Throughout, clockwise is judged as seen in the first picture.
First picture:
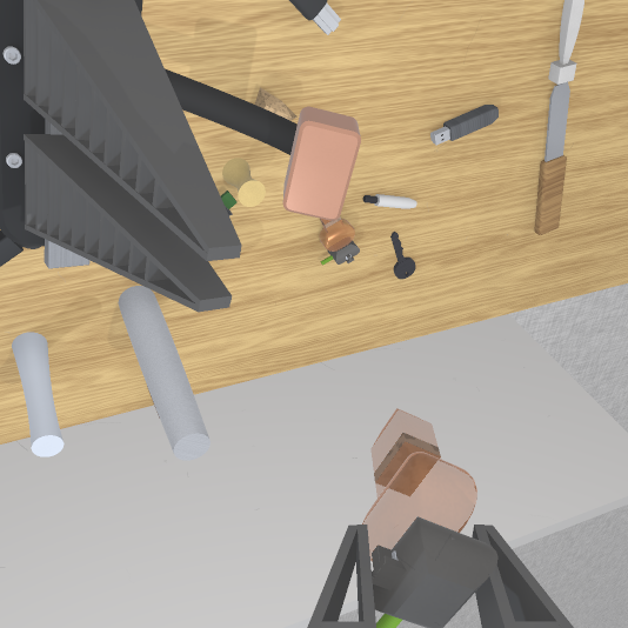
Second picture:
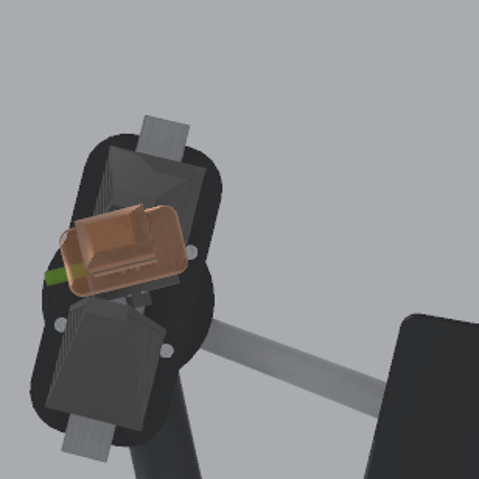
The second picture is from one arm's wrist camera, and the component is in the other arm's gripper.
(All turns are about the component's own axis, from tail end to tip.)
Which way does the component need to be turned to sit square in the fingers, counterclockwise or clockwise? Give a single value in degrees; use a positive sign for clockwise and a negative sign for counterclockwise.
-27
